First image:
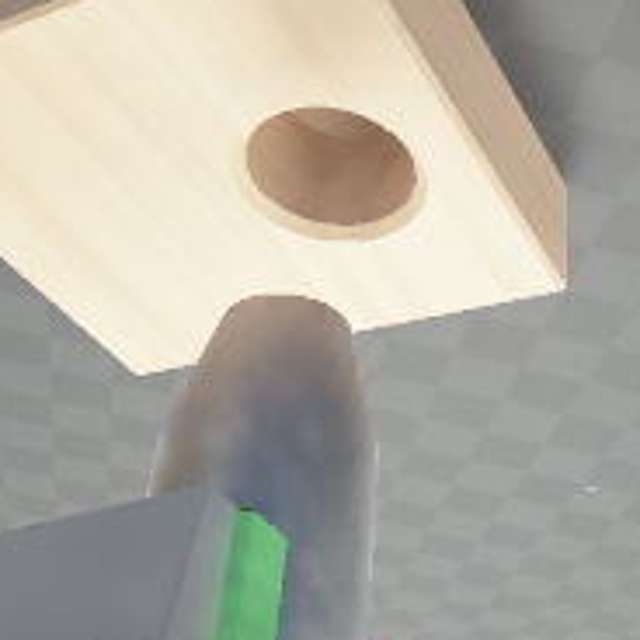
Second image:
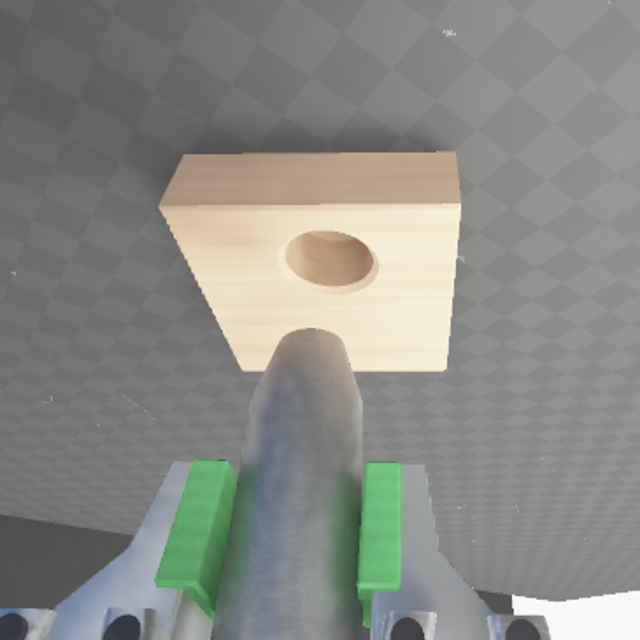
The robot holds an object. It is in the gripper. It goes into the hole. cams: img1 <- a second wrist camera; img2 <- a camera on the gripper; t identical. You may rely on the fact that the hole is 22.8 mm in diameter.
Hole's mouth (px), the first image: [328, 178]
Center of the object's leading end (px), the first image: [286, 329]
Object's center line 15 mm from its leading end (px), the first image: [268, 460]
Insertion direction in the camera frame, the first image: [0.10, -0.67, 0.74]
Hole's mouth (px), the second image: [328, 264]
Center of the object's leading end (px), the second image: [311, 347]
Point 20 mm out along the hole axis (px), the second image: [318, 333]
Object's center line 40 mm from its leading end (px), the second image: [294, 557]
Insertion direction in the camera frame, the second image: [0.01, -0.72, 0.70]
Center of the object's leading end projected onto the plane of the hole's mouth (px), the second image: [324, 264]
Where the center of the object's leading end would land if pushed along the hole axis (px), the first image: [325, 173]
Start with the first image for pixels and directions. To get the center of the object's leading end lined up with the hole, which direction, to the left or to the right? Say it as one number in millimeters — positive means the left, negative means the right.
-1
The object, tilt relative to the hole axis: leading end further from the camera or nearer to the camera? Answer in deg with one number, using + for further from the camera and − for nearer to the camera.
-1
